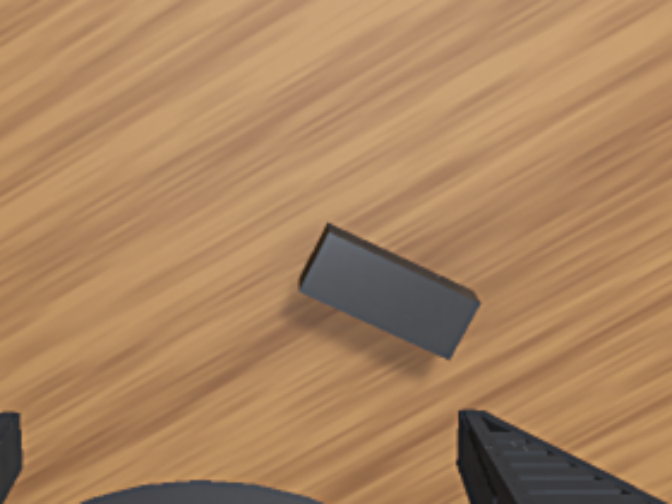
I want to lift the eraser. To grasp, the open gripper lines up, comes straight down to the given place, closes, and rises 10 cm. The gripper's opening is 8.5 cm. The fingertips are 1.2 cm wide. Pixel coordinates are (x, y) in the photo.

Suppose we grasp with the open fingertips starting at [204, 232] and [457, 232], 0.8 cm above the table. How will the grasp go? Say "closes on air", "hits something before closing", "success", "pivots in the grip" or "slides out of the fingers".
slides out of the fingers
